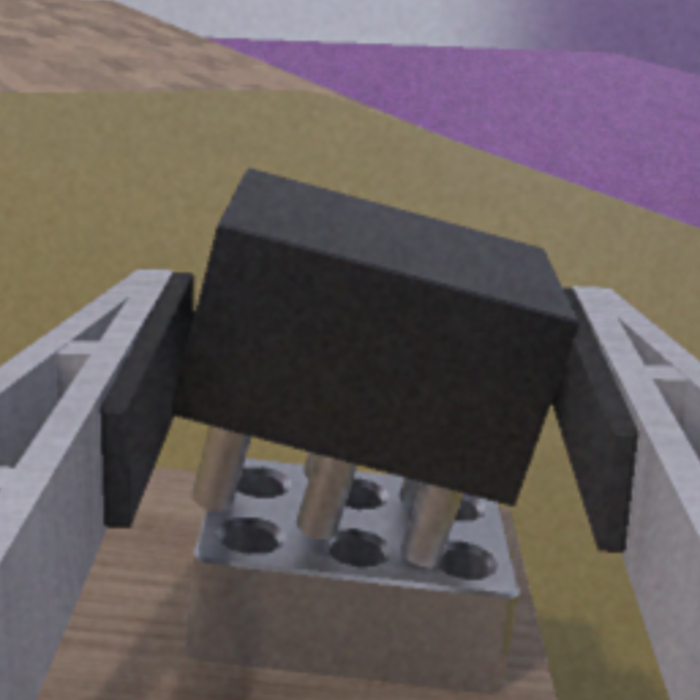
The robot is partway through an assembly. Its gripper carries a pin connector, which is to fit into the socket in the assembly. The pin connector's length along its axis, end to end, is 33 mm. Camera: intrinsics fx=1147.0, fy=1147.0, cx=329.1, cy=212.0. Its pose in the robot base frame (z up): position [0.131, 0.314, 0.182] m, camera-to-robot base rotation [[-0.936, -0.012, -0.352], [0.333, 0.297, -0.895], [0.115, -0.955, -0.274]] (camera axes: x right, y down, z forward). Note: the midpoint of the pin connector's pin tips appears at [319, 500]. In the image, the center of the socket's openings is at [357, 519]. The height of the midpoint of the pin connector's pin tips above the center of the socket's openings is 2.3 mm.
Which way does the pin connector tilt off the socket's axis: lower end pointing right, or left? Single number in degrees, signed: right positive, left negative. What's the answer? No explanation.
-8
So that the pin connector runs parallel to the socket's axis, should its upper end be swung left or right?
Left
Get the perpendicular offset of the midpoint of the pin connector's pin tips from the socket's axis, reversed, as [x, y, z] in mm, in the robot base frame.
[-4.7, 1.1, 0.0]
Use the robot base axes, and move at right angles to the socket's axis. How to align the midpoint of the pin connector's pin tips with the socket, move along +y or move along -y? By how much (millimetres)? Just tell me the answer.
+y, 1 mm
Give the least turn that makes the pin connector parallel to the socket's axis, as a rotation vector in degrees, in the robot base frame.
[3, 8, 0]
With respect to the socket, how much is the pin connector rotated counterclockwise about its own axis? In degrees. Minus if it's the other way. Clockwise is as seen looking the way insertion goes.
-1
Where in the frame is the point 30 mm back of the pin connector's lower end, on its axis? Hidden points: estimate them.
[390, 263]
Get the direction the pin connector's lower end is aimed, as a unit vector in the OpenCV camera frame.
[-0.26, 0.93, 0.26]
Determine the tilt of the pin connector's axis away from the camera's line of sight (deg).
61°
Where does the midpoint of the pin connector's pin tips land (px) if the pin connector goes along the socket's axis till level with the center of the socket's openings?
[317, 517]
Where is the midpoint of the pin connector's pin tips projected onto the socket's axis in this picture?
[360, 501]
